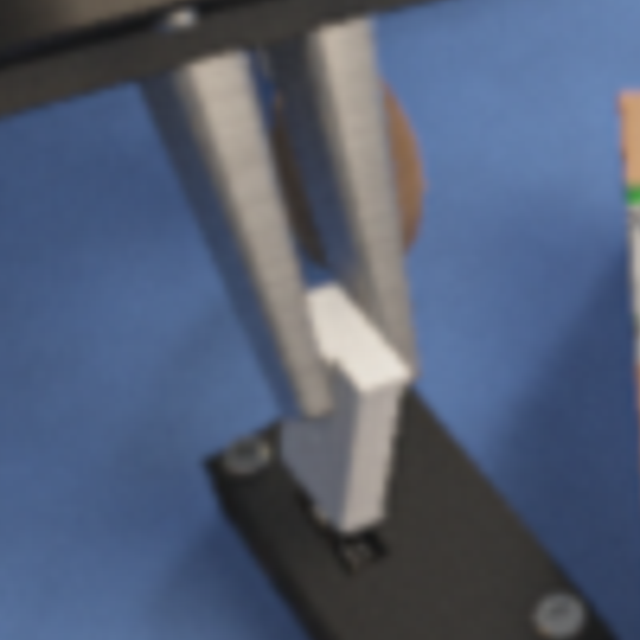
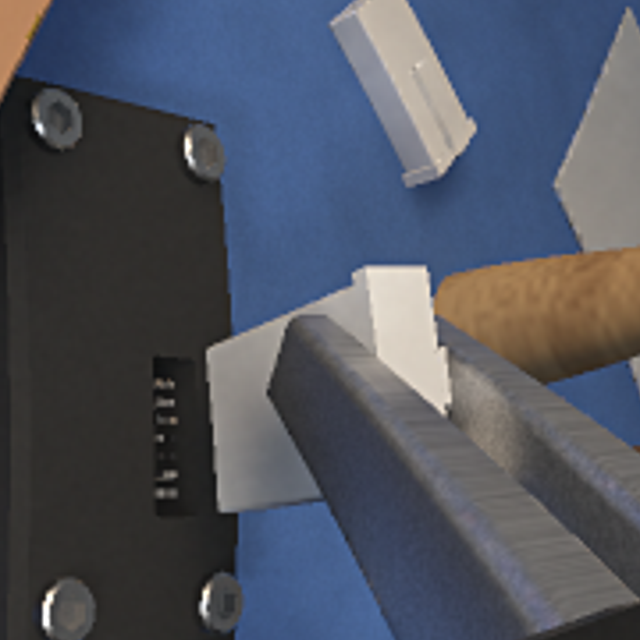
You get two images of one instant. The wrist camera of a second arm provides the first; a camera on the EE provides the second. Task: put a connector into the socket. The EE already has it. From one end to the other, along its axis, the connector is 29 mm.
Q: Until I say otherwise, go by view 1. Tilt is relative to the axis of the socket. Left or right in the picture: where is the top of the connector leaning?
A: Right
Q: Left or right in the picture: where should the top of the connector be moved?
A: Left
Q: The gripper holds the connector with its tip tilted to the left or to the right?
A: The tip is tilted to the left.
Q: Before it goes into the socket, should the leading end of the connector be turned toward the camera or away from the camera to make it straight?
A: away
